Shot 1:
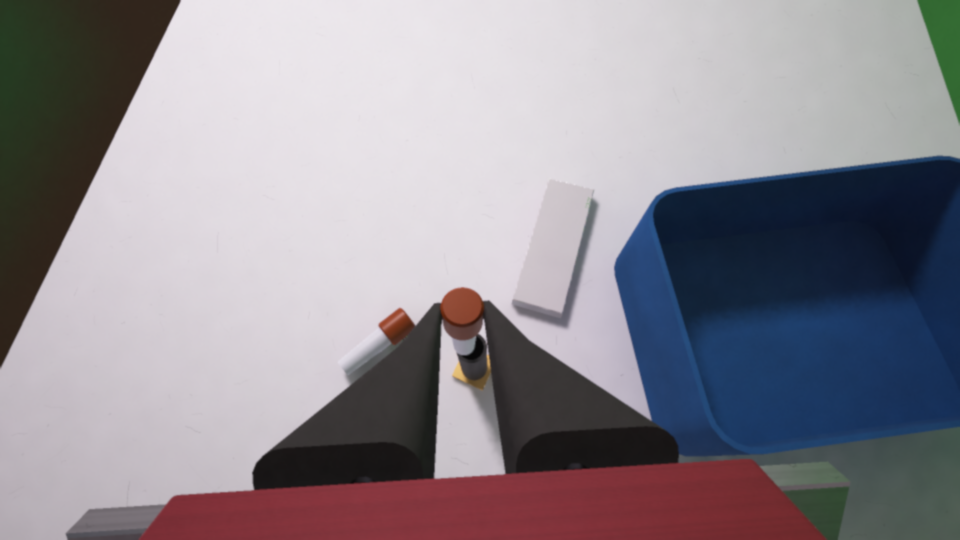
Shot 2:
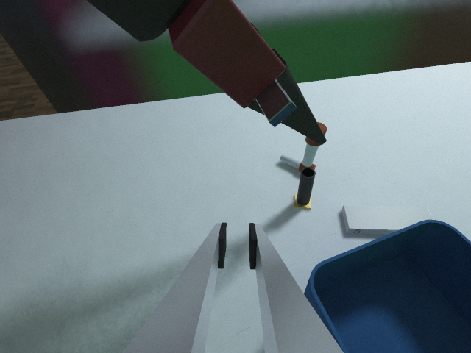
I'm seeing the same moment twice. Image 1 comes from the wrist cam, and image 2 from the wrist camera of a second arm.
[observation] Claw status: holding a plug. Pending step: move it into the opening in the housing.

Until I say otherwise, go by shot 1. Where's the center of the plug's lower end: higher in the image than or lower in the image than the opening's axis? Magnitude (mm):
Lower, 1.4 mm

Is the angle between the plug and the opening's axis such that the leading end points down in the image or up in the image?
Down

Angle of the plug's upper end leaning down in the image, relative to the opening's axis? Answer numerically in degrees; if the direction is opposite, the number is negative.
-4

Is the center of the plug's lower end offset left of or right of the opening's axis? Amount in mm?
Left, 2.9 mm

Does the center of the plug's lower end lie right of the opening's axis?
No

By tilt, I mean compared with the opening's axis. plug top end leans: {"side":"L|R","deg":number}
{"side":"R","deg":2}

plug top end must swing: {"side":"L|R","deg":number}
{"side":"L","deg":2}

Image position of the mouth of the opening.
(471, 347)

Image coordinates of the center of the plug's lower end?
(464, 344)

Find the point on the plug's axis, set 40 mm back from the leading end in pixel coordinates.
(462, 312)

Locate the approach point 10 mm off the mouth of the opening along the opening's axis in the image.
(470, 342)

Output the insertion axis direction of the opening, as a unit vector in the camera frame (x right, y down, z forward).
[0.02, 0.38, 0.92]

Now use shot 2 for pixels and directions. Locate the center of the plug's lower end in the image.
(307, 163)

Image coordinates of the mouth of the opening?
(308, 172)

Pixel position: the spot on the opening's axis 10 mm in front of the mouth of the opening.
(309, 165)

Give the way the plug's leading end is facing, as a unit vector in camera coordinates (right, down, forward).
[-0.01, 0.65, 0.76]

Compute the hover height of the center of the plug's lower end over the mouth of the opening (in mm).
11.0 mm

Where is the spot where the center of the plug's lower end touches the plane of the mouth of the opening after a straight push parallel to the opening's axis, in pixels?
(305, 170)

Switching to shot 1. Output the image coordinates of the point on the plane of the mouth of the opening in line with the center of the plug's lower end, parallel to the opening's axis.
(465, 350)

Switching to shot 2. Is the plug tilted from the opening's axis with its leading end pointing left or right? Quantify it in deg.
Left, 5 degrees

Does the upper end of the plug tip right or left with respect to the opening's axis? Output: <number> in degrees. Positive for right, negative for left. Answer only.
5
